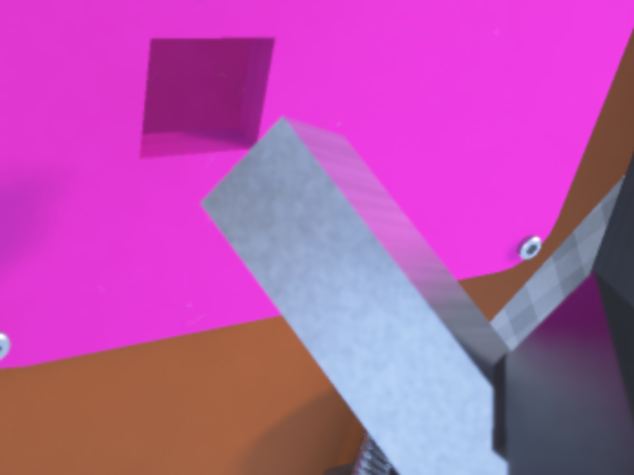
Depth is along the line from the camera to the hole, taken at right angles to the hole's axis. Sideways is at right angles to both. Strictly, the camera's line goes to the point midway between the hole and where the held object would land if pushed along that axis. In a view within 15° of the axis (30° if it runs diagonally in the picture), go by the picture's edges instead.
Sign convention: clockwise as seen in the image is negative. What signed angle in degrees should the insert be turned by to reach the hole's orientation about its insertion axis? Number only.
29
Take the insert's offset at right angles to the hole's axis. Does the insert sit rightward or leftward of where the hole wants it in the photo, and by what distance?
Rightward, 1 mm
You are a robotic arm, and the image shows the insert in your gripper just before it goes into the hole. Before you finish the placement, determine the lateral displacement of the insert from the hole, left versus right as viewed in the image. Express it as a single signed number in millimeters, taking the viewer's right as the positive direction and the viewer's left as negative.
+1 mm
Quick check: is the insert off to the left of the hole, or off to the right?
It's off to the right.
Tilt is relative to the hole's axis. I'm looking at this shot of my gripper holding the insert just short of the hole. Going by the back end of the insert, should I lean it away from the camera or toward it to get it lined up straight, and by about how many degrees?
Toward the camera, 20°
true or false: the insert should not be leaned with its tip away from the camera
false
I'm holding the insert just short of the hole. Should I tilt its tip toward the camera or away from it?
Away from the camera.
